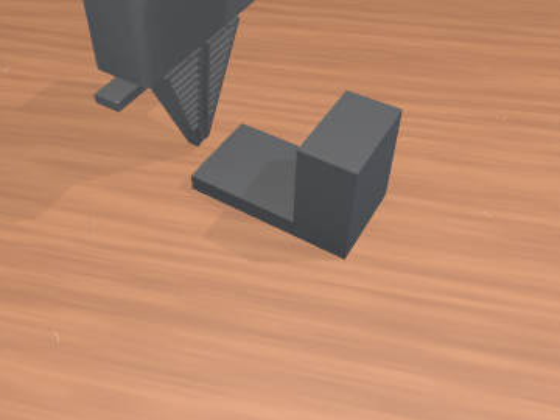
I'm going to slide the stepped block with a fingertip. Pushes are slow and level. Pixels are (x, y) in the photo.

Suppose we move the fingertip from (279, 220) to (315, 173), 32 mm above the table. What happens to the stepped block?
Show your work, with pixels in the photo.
In the photo, it goes mostly up.
The center of mass is at (322, 174). Projected to the push's height, it's at (323, 163).
The push's line passes through the center of mass.
Pushing up, through the center of mass, slides it with almost no turn.
Answer: It slides along with almost no turn.
